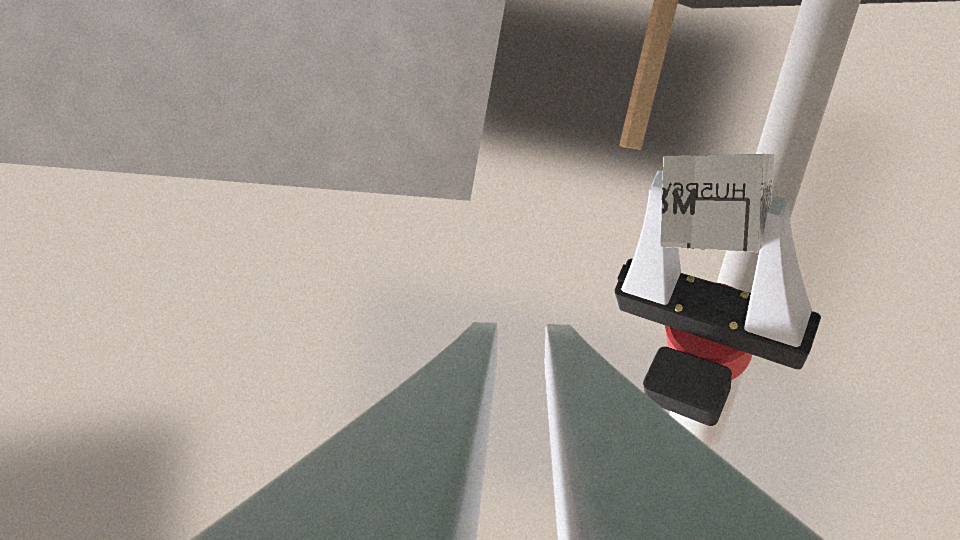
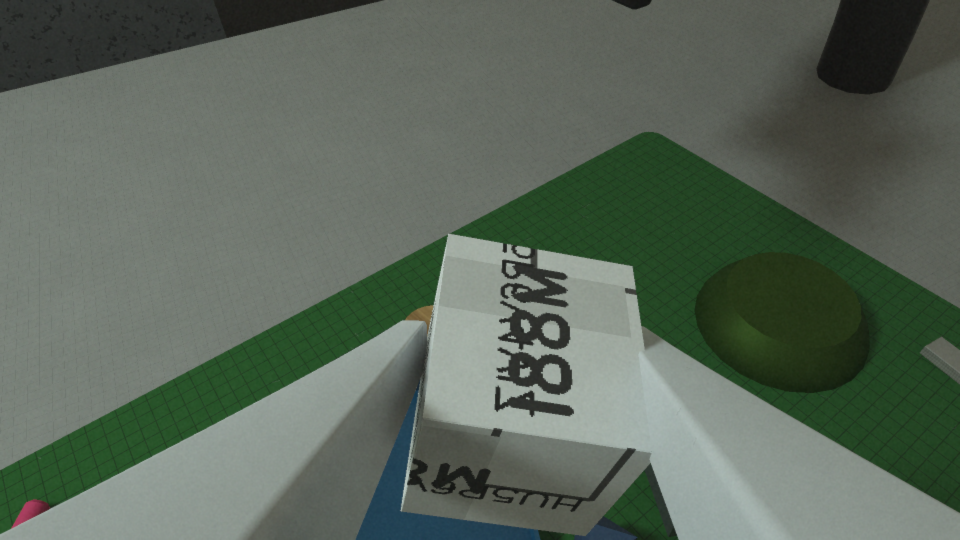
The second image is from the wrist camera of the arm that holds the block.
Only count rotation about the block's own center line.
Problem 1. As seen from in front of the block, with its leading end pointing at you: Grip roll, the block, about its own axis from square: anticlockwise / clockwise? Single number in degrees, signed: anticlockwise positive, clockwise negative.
12.7
